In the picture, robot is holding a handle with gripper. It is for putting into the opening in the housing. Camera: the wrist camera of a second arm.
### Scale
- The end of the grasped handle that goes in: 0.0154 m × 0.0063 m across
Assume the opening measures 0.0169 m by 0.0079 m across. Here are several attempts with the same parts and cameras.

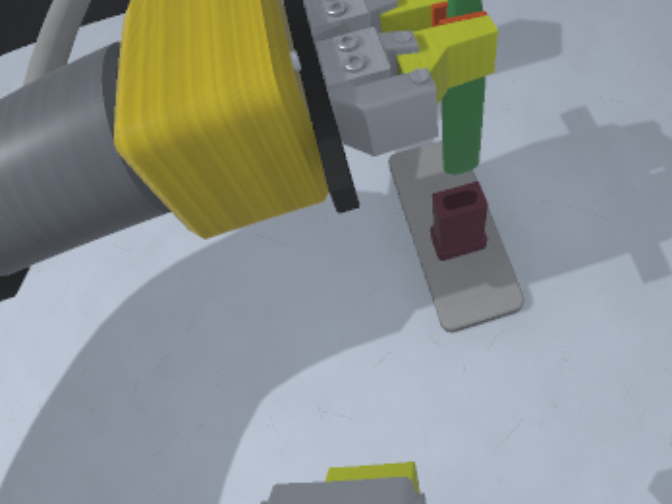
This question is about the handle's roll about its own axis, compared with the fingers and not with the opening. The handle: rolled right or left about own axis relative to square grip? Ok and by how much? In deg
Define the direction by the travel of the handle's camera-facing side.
0°
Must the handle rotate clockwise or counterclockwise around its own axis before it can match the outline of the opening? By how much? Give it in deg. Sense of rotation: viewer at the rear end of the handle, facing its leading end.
0°
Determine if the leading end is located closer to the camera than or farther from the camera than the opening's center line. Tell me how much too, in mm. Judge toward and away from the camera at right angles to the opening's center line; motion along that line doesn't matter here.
0.0 mm
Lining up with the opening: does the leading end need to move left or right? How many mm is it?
0.0 mm
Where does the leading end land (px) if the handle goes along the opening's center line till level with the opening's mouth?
(459, 199)
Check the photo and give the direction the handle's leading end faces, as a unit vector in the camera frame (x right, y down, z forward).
[0.06, 0.37, 0.93]

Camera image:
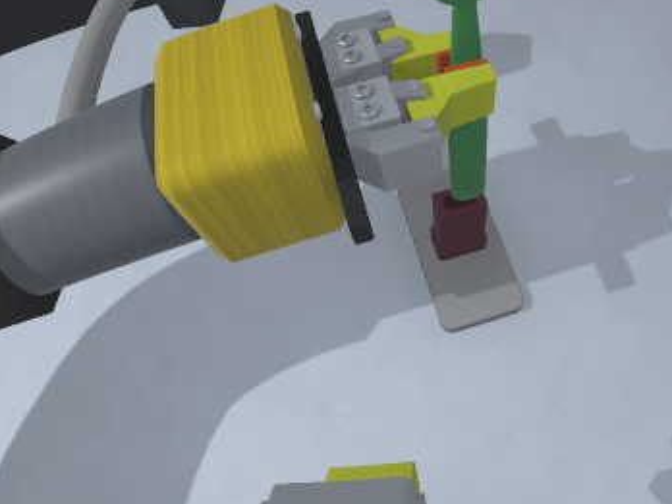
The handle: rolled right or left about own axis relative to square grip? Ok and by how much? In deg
3° left
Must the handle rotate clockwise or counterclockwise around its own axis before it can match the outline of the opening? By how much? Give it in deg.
3° counterclockwise
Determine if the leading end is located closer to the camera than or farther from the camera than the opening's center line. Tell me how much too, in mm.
0.2 mm closer
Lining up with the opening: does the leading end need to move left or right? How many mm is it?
3.6 mm left
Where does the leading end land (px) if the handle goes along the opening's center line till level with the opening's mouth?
(467, 200)
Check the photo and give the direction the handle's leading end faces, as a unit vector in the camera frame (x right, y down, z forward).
[0.09, 0.39, 0.92]
